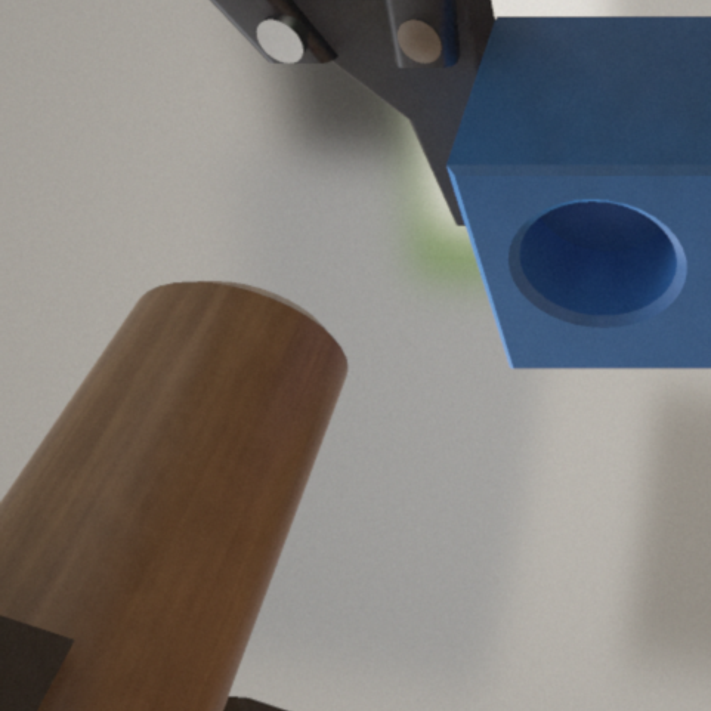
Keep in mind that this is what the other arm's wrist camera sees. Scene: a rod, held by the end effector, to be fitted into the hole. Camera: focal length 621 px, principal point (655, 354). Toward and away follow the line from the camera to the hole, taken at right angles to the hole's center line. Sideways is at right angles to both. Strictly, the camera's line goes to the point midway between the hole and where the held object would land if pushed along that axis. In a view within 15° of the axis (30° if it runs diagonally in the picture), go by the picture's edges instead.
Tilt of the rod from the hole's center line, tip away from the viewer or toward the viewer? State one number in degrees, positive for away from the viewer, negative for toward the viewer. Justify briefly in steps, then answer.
If it were straight, the rod would be seen about 57° from end-on
It's seen about 58° from end-on
Its back end leans 58 - 57 = 1° away from the viewer, so its tip points toward the viewer
So: -1
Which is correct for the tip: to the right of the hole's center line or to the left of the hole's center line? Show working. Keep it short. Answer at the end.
Tip at (255, 330), hole at (598, 270)
Gap along the axis ≈ 13.7 mm
Pushed straight in, it lands at (306, 232)
Its miss has a component of 291.5 px to the left
Scale that way ≈ 9.58 px/mm
Offset = 291.5 / 9.58 = 30.4 mm
So: Left
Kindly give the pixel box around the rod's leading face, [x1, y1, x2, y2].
[173, 281, 332, 371]
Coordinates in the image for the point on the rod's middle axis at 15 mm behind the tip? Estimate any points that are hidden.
(181, 477)
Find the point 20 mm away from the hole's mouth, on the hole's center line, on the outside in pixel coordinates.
(586, 420)
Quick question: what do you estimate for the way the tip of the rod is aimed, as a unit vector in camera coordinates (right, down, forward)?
[0.00, -0.79, 0.61]
